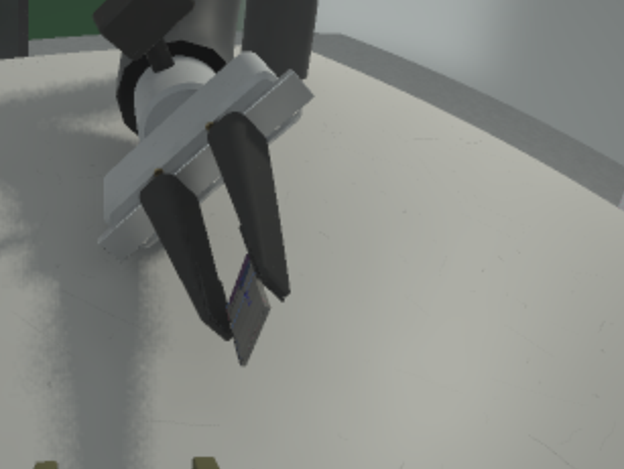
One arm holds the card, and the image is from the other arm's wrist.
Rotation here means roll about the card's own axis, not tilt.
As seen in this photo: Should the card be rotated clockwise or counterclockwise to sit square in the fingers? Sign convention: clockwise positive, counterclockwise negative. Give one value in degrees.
+32
